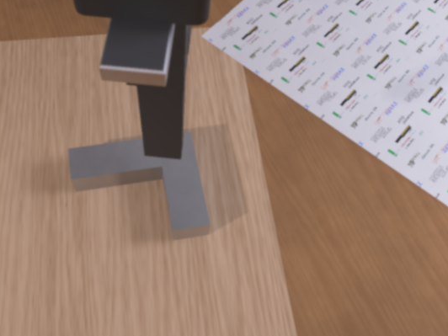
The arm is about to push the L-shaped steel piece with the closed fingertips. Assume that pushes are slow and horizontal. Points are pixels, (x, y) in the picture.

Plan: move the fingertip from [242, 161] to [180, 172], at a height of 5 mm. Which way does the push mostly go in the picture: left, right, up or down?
left

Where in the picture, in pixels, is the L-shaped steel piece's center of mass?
[151, 175]

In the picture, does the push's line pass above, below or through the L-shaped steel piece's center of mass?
Through it

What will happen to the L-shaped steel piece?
It slides along with almost no turn.
